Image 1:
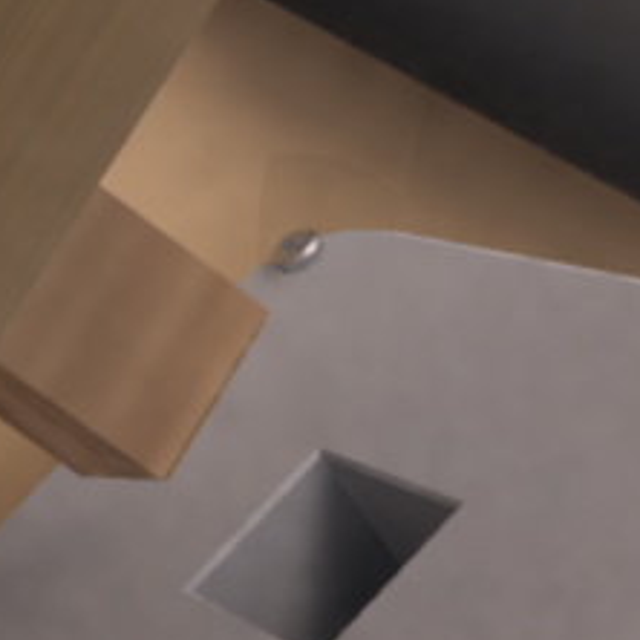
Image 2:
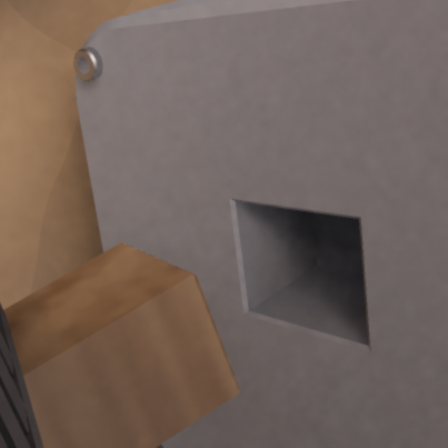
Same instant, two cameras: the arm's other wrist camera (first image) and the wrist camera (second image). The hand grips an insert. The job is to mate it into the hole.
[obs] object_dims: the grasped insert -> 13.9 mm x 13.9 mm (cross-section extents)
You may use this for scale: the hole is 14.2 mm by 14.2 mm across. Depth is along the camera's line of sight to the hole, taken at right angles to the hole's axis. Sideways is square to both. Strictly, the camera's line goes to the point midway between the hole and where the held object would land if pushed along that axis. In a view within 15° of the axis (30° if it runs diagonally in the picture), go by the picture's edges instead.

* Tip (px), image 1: (175, 401)
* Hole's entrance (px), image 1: (316, 548)
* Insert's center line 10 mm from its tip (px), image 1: (63, 319)
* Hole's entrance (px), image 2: (296, 271)
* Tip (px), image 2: (180, 310)
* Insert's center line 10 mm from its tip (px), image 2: (101, 358)
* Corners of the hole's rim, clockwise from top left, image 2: (233, 202), (356, 220), (366, 347), (246, 312)
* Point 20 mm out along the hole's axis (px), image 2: (175, 350)
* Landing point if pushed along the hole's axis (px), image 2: (257, 262)
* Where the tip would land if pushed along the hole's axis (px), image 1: (273, 528)
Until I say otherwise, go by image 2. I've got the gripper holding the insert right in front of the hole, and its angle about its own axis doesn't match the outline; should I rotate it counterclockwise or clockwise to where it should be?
Rotate it 5° clockwise.
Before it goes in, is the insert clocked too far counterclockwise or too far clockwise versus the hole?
counterclockwise
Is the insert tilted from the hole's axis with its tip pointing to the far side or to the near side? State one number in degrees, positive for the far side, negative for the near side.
-19
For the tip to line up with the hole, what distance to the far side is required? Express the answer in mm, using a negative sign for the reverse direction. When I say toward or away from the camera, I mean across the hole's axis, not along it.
-4
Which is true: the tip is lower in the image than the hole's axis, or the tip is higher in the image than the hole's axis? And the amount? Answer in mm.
Higher, 3 mm
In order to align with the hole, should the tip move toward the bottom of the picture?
Yes
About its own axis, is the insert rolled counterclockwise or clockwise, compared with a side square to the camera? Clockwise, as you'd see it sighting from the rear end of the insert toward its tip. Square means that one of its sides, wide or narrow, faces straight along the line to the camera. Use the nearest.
Clockwise
